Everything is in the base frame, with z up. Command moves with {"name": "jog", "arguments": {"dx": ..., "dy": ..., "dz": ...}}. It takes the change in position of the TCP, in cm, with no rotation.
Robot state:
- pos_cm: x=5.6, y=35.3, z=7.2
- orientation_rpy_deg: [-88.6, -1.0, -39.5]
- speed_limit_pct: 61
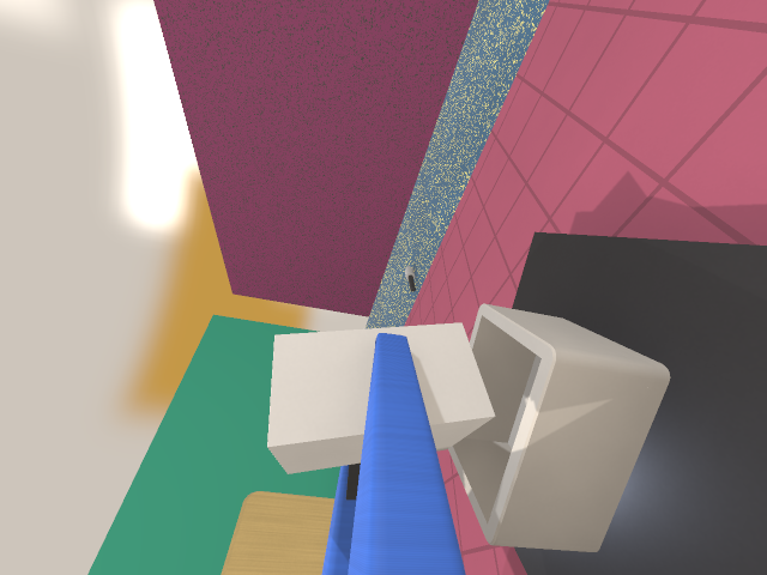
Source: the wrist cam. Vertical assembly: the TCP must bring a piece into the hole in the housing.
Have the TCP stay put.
{"name": "jog", "arguments": {"dx": 0.0, "dy": 0.0, "dz": 0.0}}
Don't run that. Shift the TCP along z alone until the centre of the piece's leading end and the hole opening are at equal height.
{"name": "jog", "arguments": {"dx": 0.0, "dy": 0.0, "dz": -0.6}}
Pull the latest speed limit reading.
61%
